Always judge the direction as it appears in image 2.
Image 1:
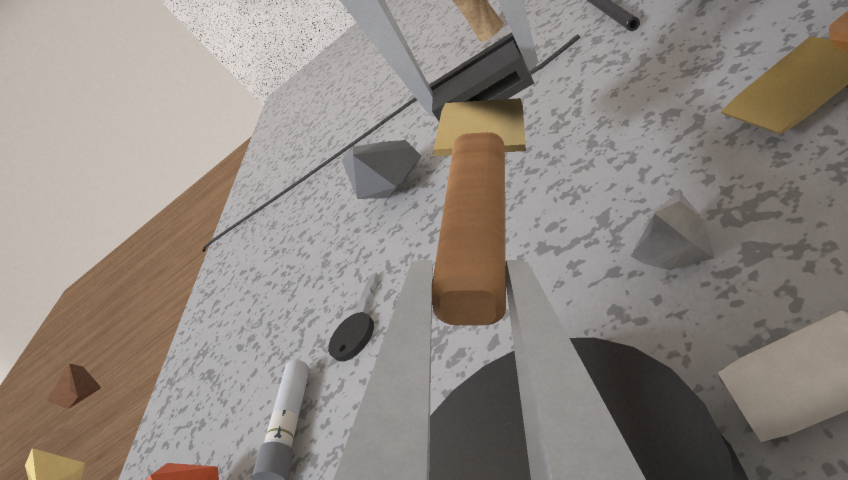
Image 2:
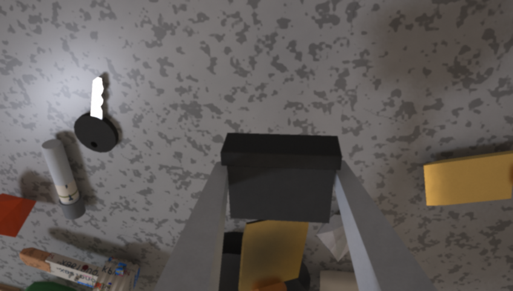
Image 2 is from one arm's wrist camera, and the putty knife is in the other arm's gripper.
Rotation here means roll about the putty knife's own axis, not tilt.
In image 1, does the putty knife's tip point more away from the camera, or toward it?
away
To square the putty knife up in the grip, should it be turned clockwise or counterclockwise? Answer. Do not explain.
counterclockwise
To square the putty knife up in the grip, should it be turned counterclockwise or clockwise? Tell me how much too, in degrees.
counterclockwise, 6°
